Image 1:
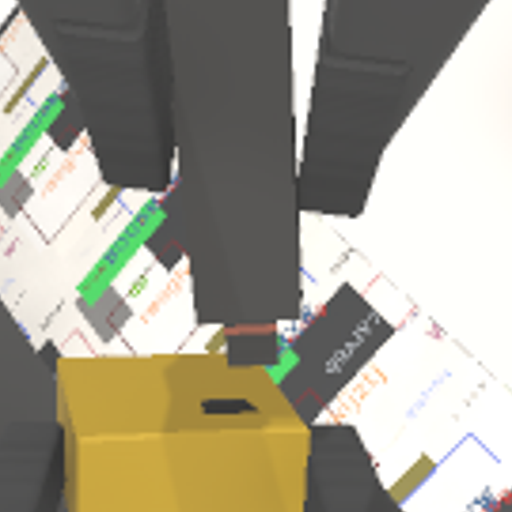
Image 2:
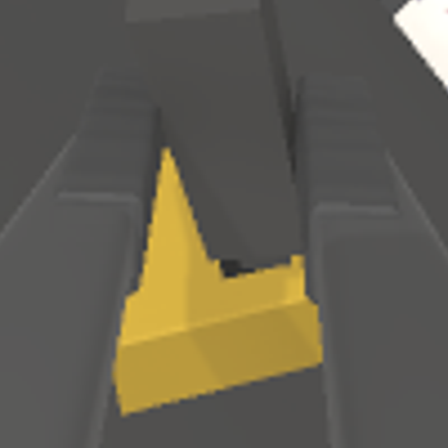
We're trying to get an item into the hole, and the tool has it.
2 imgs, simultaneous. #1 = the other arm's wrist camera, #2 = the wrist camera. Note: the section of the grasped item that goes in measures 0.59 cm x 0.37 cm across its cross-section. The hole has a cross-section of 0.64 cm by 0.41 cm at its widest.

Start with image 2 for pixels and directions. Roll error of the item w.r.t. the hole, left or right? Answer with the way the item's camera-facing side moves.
Left

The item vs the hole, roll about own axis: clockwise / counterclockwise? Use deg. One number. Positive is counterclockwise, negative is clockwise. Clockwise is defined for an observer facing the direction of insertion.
-17

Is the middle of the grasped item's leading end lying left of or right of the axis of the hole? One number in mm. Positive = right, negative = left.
+2.8

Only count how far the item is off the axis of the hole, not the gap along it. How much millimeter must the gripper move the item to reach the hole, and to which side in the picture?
2.8 mm to the left
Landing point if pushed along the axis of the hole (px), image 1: (251, 423)
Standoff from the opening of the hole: 7.8 mm
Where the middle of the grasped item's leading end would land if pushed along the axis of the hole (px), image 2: (269, 292)
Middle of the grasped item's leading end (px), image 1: (254, 361)
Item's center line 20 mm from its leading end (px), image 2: (238, 146)
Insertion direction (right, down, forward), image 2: [0.05, 0.67, 0.74]
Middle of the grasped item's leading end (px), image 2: (267, 255)
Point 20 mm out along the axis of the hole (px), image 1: (234, 243)

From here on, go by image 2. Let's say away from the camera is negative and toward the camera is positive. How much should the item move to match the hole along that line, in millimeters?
-5.3 mm

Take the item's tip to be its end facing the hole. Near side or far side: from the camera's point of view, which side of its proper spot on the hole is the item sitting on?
Near side
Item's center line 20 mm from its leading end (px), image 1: (241, 185)

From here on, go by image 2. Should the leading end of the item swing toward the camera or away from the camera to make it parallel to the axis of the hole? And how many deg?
1 degree away
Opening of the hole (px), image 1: (227, 406)
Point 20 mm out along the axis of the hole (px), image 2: (237, 156)

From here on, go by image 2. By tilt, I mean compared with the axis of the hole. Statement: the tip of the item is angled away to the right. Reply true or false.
true

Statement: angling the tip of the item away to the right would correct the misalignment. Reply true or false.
false
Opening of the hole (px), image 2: (244, 258)

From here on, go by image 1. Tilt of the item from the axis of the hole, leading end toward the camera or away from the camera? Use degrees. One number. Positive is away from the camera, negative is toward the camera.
-1

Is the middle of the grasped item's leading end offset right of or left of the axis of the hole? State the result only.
Right

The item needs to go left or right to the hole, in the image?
Left
